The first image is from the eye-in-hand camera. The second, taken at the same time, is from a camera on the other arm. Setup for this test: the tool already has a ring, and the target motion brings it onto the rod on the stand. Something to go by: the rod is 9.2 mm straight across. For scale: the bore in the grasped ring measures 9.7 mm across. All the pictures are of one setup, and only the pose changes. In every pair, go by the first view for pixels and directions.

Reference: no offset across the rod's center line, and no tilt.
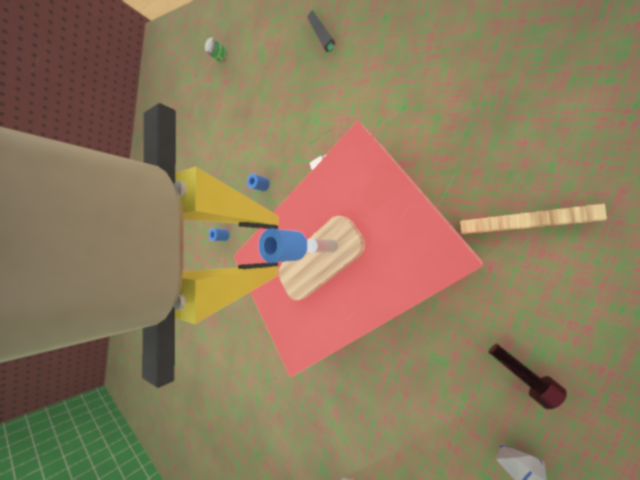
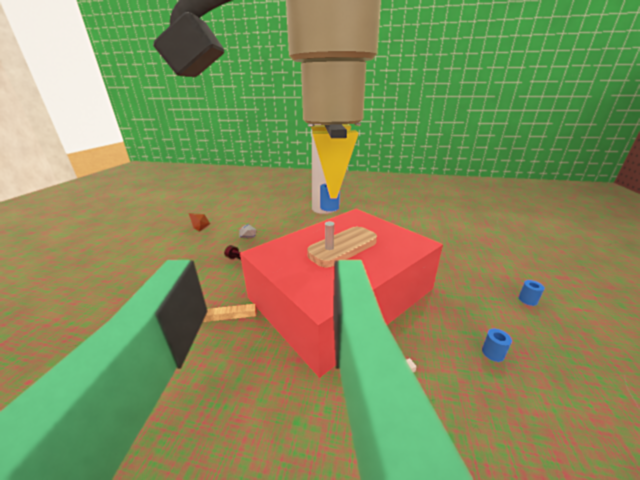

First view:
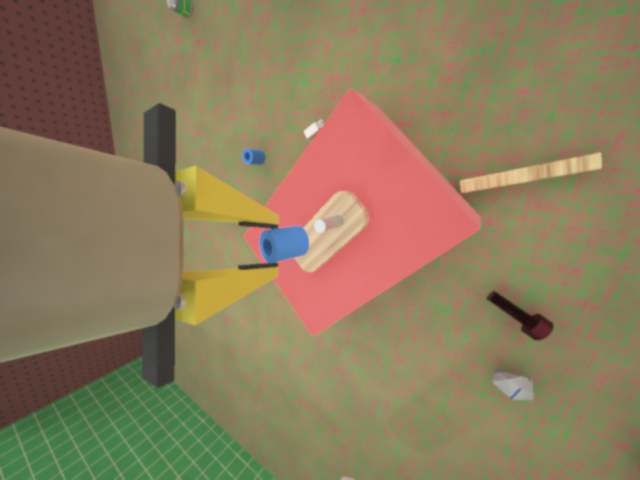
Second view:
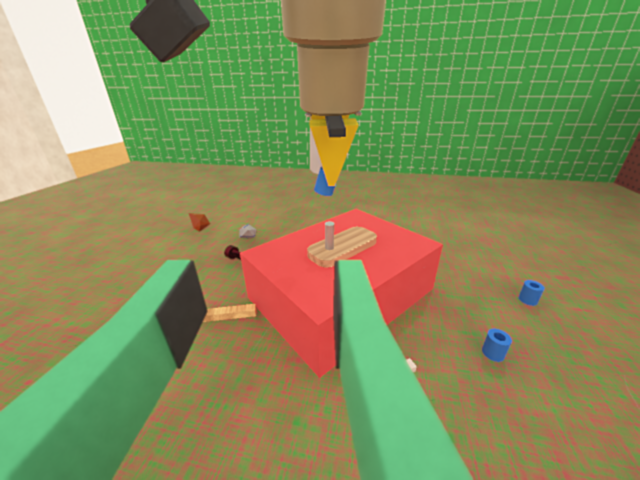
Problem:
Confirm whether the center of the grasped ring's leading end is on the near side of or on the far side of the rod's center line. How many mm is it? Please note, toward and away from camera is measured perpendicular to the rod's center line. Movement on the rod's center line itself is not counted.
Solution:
near side, 5 mm
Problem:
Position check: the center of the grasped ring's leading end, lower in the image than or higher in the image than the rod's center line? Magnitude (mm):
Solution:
lower, 5 mm

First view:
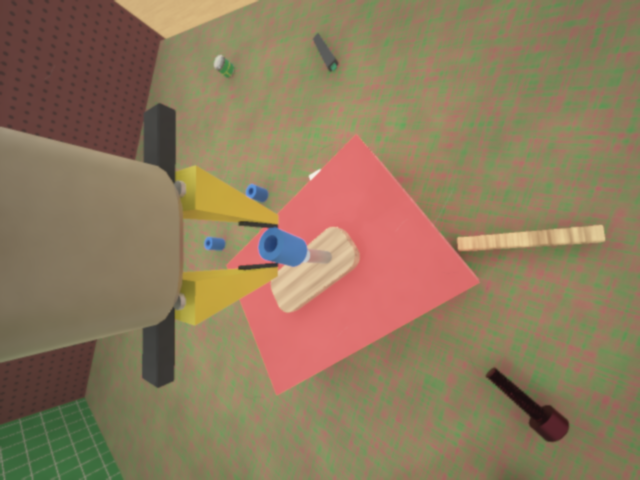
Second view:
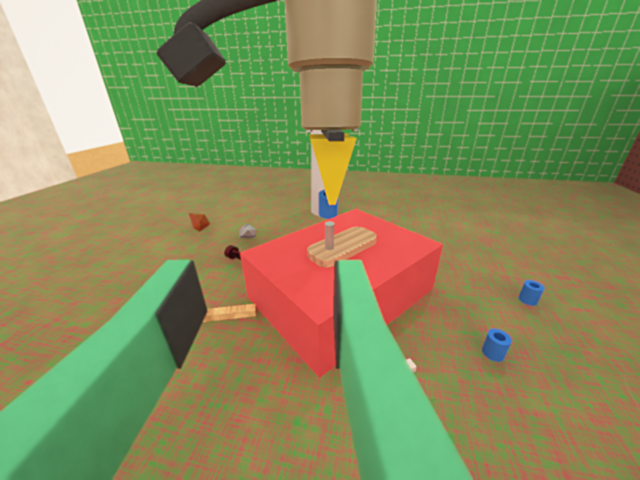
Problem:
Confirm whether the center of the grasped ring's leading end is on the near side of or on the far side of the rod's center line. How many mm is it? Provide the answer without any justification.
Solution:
near side, 1 mm
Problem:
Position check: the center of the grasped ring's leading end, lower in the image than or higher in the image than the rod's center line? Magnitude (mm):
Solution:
higher, 2 mm

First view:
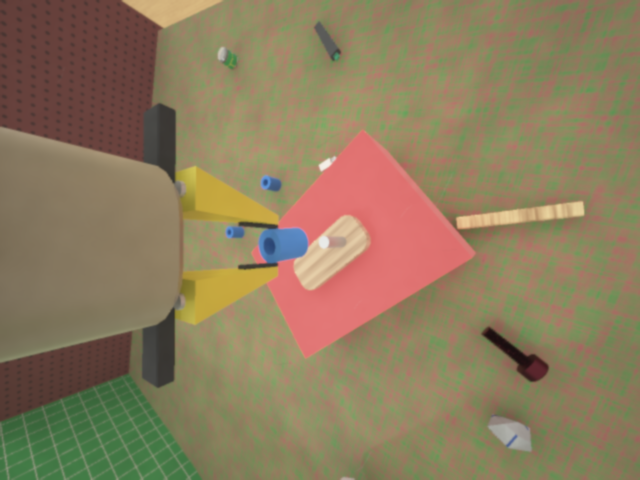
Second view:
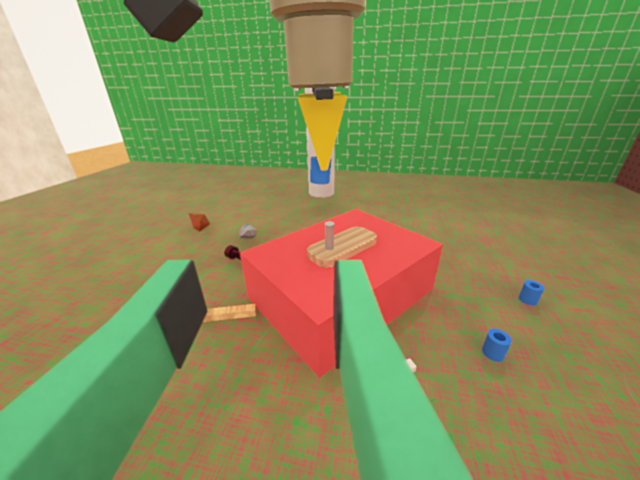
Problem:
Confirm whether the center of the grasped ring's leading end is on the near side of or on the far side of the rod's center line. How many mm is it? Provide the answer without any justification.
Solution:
near side, 9 mm
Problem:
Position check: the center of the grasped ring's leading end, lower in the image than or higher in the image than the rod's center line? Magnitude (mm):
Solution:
0 mm
